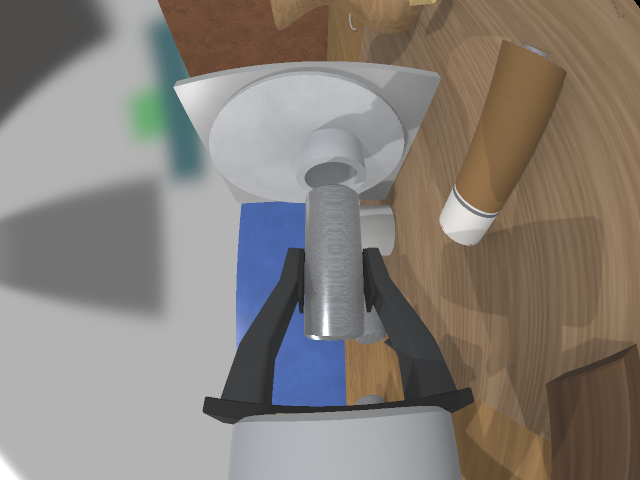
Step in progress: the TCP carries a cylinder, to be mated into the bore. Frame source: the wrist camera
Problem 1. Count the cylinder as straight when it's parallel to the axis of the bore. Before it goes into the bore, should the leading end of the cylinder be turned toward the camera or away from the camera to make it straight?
away

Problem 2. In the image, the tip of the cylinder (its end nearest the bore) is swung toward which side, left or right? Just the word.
right

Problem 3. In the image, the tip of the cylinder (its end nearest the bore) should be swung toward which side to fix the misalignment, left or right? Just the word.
left

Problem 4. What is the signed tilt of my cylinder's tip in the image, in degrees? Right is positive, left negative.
2°
